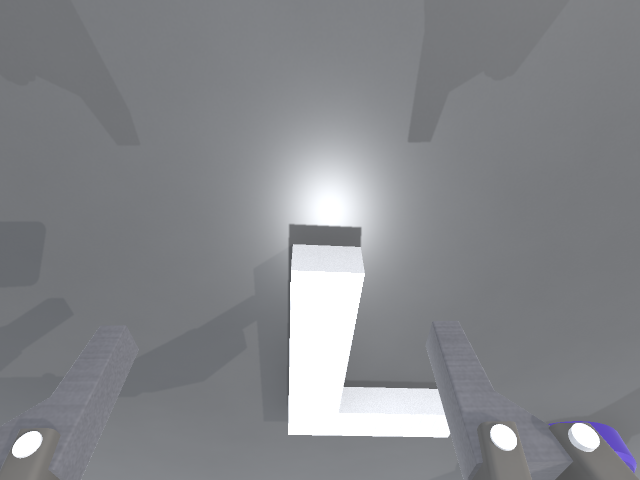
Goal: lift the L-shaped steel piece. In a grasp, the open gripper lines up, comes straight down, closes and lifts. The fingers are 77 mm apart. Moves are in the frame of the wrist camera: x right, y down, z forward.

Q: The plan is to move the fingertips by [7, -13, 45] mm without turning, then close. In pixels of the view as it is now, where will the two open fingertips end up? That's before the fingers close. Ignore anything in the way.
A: [211, 273] and [412, 271]

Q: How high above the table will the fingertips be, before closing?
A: 8 mm

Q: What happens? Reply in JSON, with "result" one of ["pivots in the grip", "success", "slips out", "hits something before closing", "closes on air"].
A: {"result": "pivots in the grip"}
